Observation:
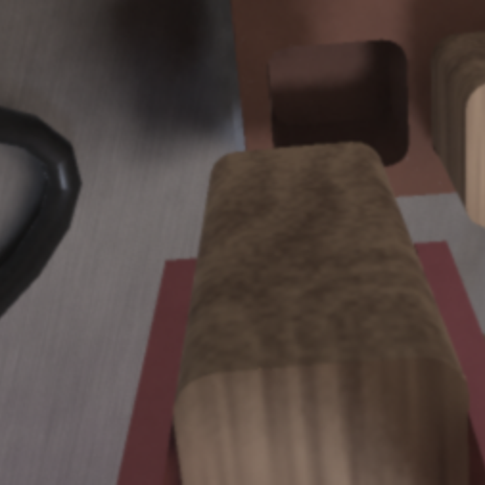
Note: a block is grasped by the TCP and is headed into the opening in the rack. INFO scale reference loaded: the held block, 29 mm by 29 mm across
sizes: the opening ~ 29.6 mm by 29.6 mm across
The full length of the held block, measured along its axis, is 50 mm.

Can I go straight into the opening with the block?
No. Swing the block's back end 3.0° to the far side, pivoting on its tip. Move the block 11 mm right and 5 mm to the near side. Then slide it straight in.
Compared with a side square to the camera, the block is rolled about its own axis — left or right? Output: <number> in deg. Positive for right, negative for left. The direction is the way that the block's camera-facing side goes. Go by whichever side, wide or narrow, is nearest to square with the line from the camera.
1.2
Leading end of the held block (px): (300, 225)
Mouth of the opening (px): (339, 108)
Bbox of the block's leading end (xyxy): [206, 139, 388, 305]
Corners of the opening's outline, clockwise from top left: (264, 48), (406, 37), (409, 165), (275, 175)
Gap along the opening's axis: 33 mm
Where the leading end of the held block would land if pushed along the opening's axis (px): (292, 137)
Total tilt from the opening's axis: 3.1°
